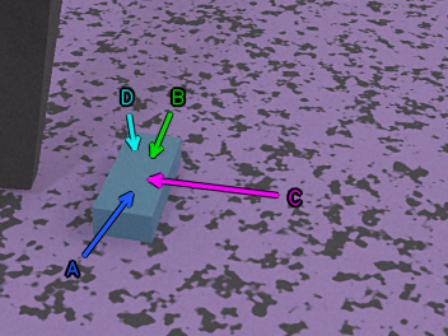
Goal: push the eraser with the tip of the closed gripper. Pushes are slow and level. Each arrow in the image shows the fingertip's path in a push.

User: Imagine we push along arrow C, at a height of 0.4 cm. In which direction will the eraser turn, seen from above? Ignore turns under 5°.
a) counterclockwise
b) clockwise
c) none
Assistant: a
